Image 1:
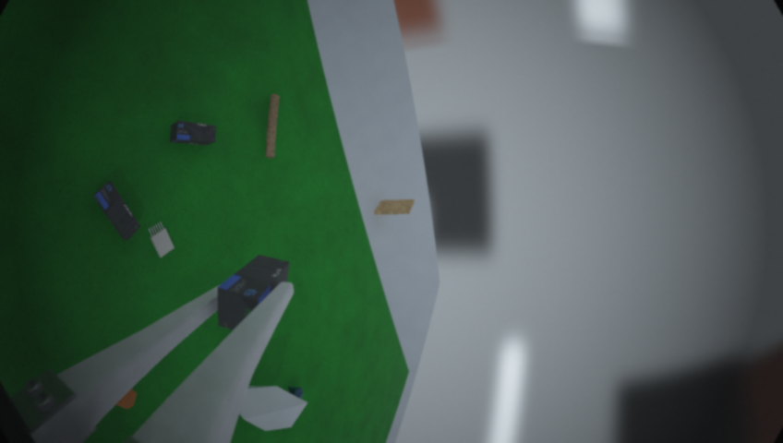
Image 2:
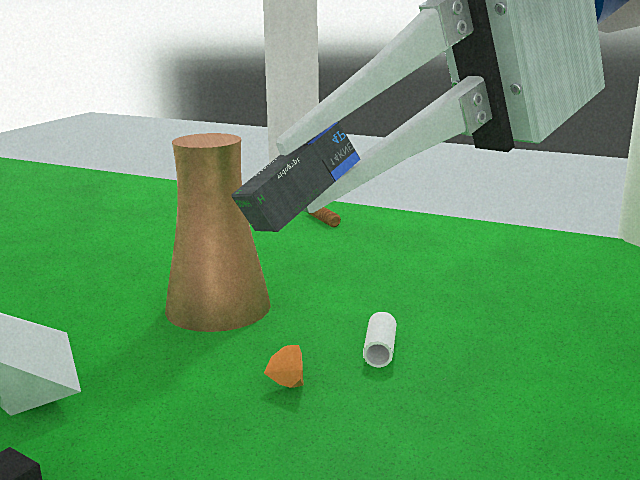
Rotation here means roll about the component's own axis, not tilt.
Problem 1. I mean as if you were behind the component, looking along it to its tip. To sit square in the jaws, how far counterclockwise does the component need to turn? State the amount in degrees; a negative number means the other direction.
13
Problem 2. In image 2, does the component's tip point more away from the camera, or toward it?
Toward
